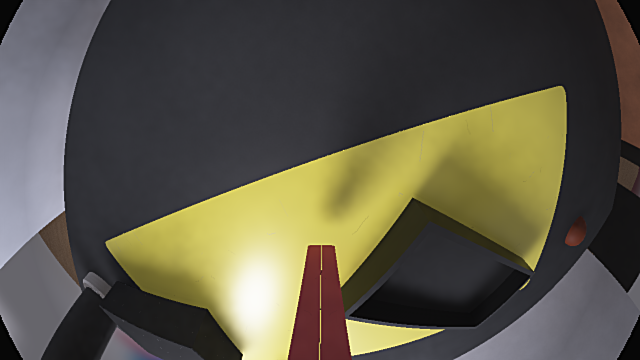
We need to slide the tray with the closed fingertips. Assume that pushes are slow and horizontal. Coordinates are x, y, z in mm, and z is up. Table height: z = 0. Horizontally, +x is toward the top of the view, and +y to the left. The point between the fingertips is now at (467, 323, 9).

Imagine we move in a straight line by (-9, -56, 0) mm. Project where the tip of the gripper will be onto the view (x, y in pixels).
(424, 256)

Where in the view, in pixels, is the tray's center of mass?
(456, 284)

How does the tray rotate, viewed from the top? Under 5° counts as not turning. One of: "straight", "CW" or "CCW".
CW
